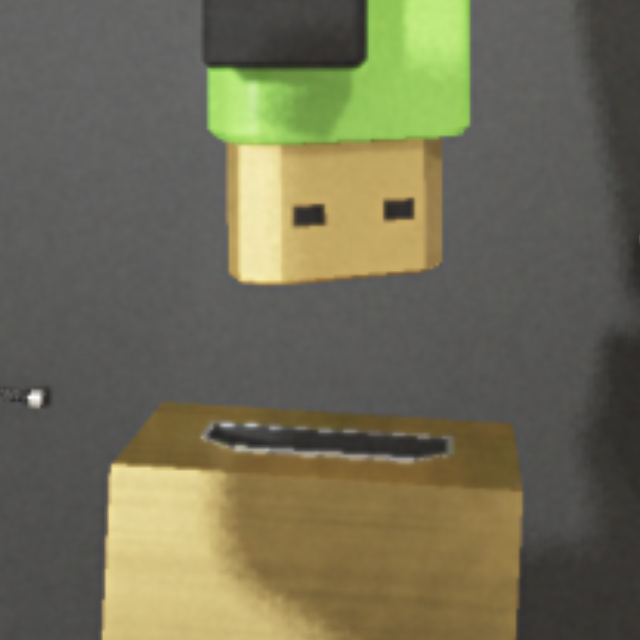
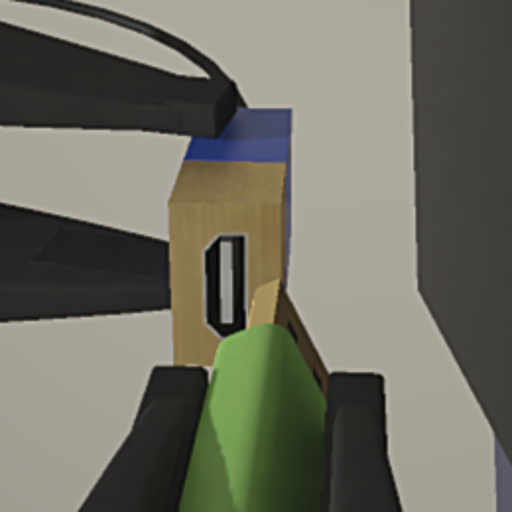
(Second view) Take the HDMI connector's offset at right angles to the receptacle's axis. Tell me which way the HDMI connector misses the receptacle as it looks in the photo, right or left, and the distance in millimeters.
Right, 7.9 millimeters

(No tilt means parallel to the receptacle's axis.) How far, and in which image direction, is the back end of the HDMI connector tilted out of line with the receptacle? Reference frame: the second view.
2° to the left

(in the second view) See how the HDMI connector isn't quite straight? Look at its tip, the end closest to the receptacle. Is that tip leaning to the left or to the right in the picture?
Right

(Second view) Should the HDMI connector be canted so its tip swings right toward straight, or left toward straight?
Left

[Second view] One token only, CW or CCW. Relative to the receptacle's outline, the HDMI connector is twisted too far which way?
CCW

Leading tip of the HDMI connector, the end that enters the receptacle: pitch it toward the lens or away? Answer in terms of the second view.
Toward the lens

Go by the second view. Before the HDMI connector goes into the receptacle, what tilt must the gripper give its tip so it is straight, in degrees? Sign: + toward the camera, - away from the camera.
+3°

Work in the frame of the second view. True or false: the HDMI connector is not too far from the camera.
True

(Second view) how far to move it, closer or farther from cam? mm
farther, 1.2 mm

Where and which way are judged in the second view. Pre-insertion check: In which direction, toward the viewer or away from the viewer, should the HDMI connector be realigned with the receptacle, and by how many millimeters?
Away from the viewer, 1.2 mm
